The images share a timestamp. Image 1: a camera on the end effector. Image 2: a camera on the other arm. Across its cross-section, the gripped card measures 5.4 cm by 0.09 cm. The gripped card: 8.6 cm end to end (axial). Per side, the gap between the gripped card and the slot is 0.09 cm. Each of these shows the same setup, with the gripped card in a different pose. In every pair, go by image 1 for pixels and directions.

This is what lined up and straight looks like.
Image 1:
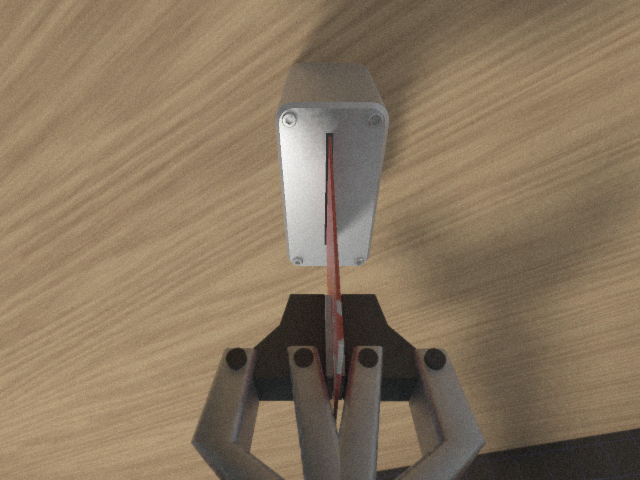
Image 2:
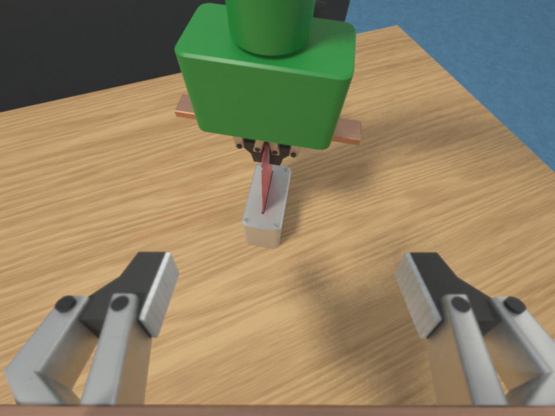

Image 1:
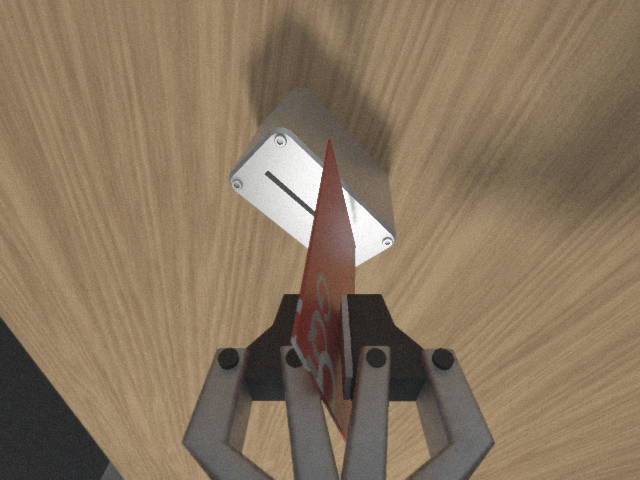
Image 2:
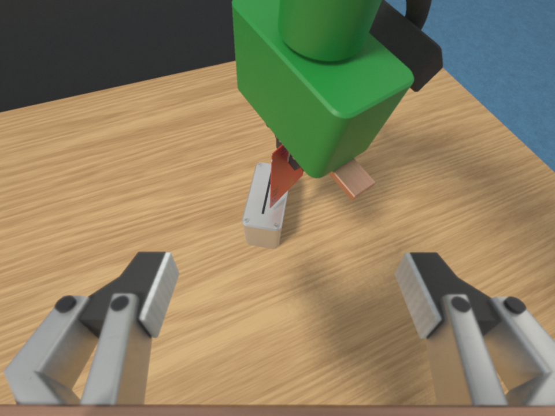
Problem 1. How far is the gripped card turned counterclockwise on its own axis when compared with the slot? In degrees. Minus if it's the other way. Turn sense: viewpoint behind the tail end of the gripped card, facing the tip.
-31
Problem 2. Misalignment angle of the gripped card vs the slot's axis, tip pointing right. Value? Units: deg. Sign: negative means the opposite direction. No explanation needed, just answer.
0
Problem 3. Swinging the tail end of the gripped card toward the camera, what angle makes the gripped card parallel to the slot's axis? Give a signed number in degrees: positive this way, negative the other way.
0
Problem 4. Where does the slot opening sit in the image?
[310, 211]
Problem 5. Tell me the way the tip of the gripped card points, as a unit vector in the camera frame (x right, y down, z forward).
[0.10, -0.65, 0.76]

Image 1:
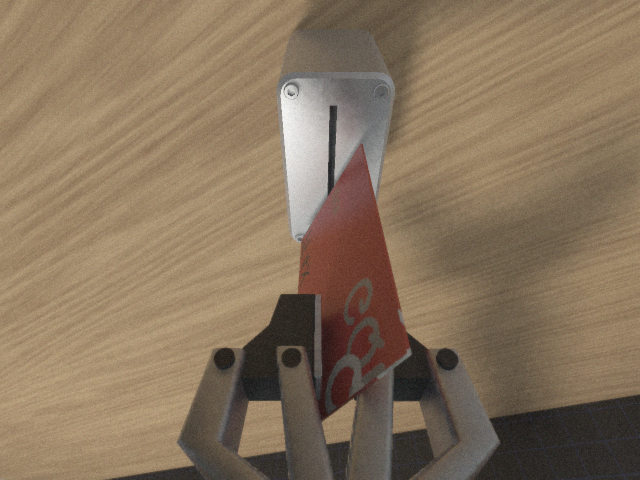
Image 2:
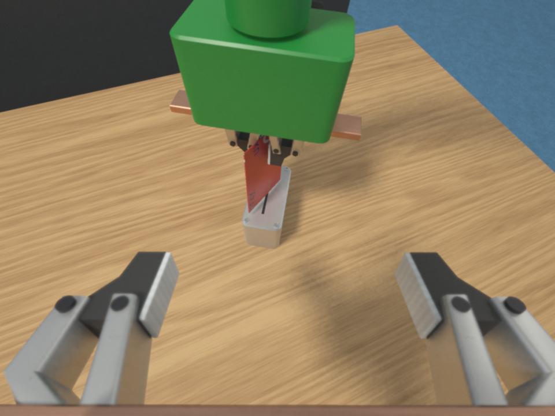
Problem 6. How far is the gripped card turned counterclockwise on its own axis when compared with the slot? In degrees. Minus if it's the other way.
-26
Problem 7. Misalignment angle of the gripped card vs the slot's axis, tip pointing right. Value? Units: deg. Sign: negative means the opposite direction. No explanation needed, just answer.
0
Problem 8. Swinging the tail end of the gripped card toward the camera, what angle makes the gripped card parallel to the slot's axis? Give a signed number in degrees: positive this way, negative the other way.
-4
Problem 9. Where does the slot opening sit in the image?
[331, 172]
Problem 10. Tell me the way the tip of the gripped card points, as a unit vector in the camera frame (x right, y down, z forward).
[0.00, -0.66, 0.75]
